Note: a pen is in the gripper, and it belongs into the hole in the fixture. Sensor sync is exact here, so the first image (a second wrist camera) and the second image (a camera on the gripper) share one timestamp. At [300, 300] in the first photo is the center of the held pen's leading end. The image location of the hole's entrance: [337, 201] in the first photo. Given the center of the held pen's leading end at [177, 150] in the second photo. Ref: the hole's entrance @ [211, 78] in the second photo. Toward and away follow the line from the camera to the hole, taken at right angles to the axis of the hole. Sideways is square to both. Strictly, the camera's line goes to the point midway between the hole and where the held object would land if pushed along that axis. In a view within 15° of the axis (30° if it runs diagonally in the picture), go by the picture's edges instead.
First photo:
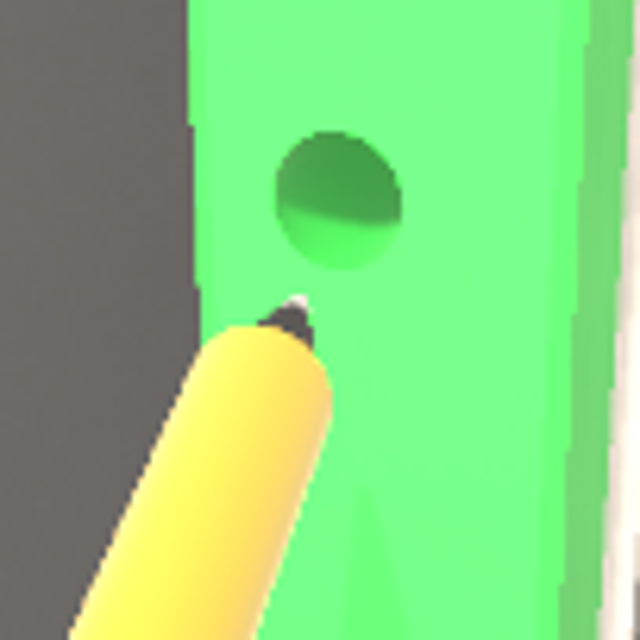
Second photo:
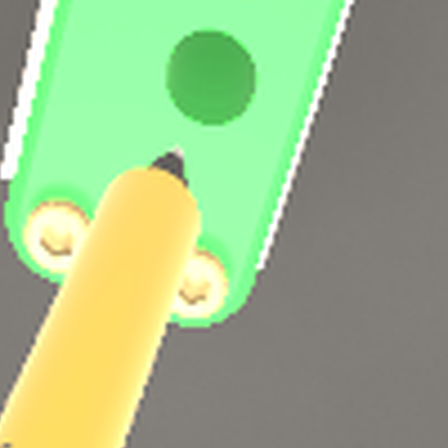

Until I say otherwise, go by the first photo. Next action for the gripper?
Swing the pen's tail end 3° to the left and 2° away from the viewer, pivoting on its leading end. Move the pen 0.0010 m to the left and 0.0012 m away from the viewer. Then slide it straight in.
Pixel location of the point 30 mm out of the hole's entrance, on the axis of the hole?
[228, 388]
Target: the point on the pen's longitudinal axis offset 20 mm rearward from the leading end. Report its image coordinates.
[245, 436]
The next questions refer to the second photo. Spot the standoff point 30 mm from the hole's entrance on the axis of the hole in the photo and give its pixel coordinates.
[184, 207]
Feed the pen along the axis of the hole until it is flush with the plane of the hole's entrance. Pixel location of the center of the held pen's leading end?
[193, 78]
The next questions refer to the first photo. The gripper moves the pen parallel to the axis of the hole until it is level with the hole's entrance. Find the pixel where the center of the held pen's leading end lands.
[360, 195]
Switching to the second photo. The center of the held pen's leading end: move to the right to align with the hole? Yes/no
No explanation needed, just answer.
Yes
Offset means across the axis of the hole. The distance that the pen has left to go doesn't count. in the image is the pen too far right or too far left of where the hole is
too far left
